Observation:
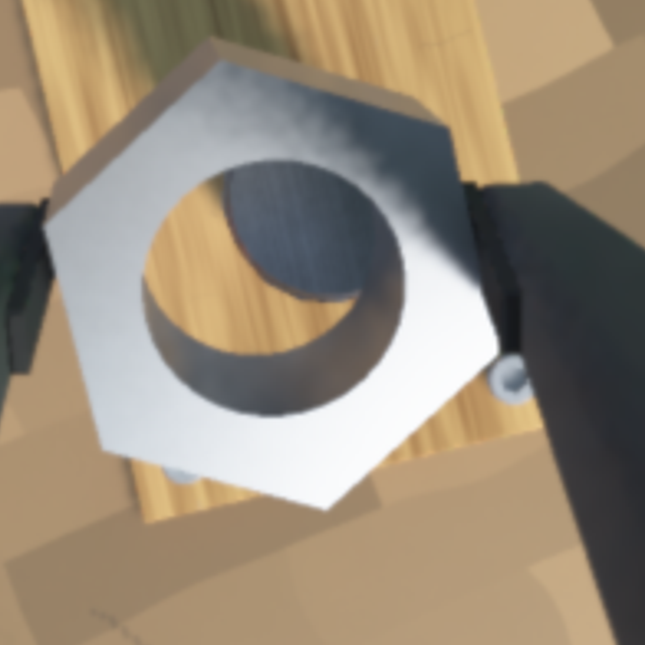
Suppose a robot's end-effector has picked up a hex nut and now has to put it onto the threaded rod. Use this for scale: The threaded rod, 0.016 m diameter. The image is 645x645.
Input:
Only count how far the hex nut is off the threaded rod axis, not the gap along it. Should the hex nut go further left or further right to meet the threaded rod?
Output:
right
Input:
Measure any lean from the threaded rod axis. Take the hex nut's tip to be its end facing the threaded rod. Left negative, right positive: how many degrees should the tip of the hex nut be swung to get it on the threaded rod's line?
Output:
5°
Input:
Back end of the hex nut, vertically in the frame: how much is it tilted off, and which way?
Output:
13°, down
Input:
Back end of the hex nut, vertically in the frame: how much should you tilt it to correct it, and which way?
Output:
13°, up
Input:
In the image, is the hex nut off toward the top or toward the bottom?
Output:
Bottom
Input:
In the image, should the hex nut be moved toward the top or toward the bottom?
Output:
Top
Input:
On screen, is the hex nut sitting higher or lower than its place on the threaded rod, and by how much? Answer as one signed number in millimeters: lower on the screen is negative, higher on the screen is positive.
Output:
-3.3 mm
